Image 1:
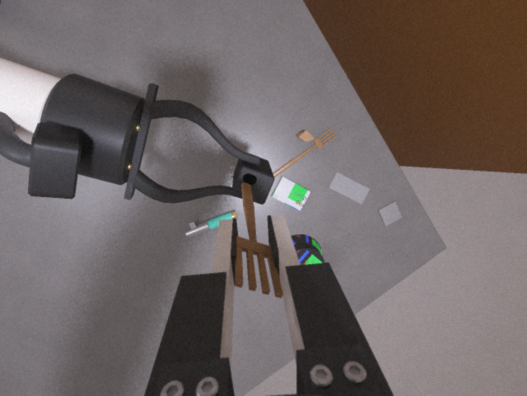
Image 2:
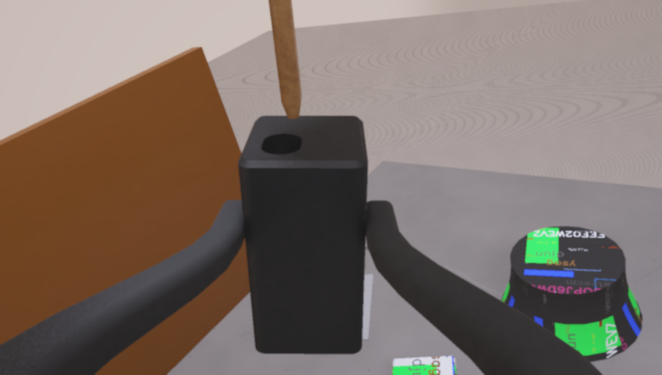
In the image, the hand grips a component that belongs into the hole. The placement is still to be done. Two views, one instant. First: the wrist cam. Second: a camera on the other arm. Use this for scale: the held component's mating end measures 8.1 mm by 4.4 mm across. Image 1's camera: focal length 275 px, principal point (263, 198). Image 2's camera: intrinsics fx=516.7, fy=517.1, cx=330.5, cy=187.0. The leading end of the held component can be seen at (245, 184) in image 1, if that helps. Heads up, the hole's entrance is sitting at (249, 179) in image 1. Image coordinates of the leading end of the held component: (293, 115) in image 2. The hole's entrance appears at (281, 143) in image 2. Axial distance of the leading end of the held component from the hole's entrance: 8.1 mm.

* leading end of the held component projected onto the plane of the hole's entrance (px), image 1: (245, 181)
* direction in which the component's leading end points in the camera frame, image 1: [-0.10, -0.32, 0.94]
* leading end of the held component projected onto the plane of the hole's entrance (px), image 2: (294, 148)

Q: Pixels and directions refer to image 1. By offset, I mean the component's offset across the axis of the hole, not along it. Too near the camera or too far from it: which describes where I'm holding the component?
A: Too far from it.

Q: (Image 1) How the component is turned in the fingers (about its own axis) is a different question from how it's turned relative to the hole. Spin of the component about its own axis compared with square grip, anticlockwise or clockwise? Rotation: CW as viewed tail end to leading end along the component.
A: clockwise
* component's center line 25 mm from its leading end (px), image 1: (246, 193)

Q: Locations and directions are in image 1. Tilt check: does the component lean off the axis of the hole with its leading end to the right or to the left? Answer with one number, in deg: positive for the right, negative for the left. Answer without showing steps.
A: -1.4

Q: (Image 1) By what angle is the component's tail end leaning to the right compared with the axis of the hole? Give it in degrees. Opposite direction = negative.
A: 1.4

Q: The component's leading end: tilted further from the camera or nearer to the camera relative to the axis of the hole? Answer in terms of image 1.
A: further

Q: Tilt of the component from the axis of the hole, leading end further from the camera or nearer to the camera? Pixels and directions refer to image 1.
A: further
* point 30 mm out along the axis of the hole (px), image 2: (275, 13)
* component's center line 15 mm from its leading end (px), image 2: (285, 49)
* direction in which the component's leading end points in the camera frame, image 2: [0.08, 0.88, 0.46]

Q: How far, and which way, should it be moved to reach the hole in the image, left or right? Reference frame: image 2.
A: 3.1 mm left

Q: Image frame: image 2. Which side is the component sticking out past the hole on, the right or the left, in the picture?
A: right
